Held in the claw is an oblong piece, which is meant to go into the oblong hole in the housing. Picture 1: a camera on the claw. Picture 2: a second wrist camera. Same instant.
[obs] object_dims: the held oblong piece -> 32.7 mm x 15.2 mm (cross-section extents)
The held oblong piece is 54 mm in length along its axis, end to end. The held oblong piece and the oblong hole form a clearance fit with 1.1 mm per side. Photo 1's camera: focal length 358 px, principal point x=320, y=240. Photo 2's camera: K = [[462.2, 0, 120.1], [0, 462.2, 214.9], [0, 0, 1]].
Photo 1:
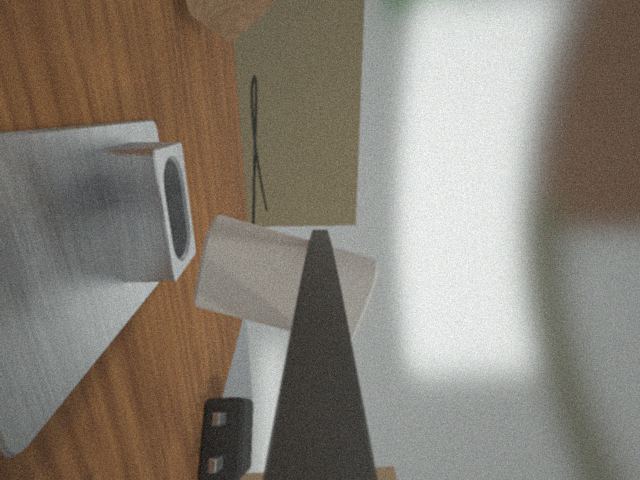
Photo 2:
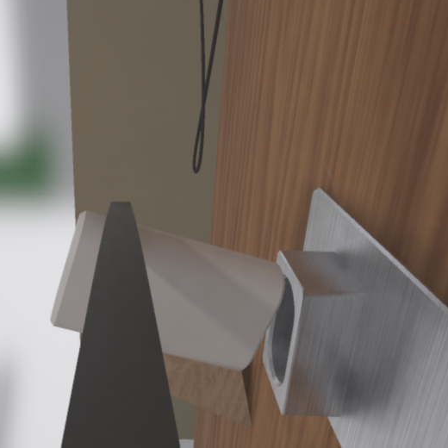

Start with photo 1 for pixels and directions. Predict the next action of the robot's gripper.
Swing the oblong piece's tail end 17° up in the image and 3° closer to the camera, pivoting on its leading end. Move the oblong piece 17.3 mm up in the image and 8.1 mm farther from the camera. Then push it straight in.
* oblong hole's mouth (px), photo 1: x=178, y=209
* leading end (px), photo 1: x=205, y=260
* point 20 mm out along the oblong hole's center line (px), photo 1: x=236, y=209
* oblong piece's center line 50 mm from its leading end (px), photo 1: x=350, y=300
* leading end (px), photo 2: x=258, y=318
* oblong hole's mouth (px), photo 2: x=280, y=330
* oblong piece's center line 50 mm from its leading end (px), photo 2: x=80, y=271
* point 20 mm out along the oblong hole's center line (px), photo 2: x=214, y=328
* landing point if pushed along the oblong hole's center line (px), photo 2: x=300, y=319
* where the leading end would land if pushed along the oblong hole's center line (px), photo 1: x=171, y=261
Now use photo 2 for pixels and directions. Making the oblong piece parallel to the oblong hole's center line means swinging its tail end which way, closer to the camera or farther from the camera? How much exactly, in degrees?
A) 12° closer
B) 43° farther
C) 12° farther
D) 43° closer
C
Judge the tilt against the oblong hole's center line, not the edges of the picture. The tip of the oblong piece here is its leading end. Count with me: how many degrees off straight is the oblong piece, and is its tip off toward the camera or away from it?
12 degrees, away from the camera.
